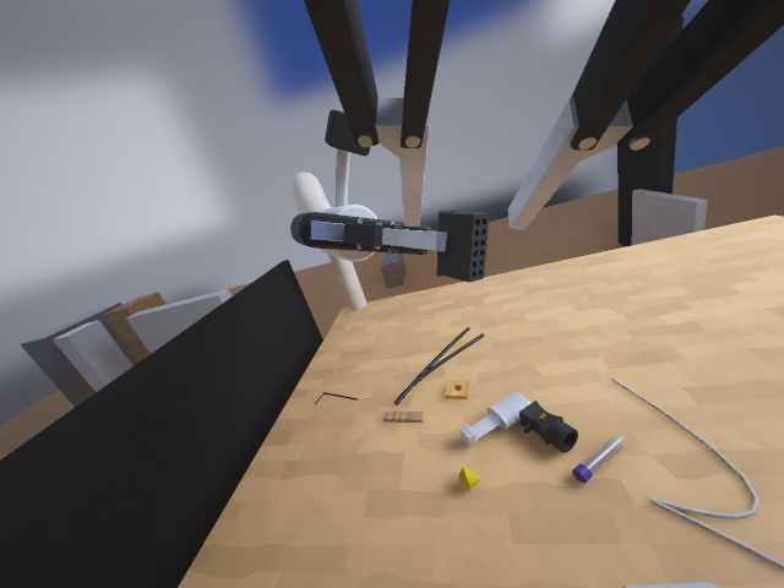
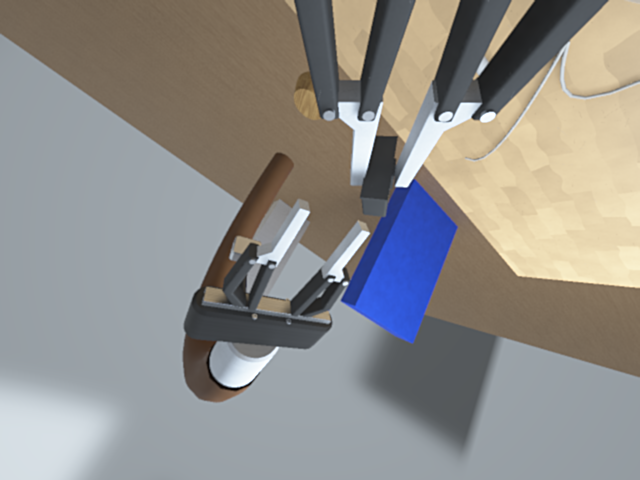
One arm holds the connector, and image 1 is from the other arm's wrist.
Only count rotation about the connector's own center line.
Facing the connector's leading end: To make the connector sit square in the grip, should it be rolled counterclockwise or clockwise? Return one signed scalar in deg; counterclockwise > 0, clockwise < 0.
-9
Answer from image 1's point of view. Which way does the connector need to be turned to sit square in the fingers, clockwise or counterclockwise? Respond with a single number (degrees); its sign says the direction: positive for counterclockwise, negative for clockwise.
-9
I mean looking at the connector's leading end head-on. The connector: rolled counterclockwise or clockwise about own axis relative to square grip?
Counterclockwise
